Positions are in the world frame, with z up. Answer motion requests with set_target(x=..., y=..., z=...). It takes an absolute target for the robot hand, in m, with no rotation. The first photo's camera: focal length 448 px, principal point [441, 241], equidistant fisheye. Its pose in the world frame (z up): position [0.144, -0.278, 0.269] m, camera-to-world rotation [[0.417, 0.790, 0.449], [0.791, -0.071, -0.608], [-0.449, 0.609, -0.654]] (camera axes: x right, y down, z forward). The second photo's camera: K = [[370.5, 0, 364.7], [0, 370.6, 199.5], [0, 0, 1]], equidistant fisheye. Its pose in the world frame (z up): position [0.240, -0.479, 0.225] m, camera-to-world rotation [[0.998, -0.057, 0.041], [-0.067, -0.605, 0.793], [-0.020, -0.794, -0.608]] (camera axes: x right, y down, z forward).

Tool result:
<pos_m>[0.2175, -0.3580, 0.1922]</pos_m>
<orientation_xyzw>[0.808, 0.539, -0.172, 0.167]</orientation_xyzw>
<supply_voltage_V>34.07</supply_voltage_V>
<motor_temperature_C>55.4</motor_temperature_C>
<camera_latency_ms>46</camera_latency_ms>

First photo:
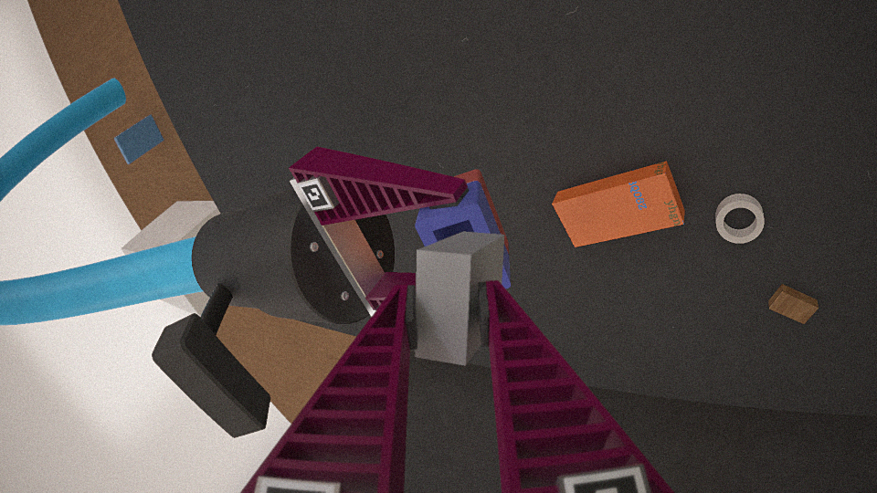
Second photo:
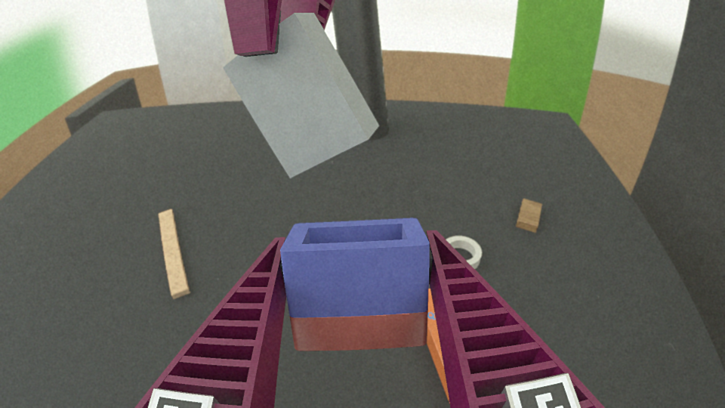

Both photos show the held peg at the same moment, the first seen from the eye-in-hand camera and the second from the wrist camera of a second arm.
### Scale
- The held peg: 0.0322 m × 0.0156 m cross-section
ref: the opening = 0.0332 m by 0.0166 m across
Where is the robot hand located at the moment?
[0.2175, -0.3580, 0.1922]
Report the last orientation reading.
[0.808, 0.539, -0.172, 0.167]
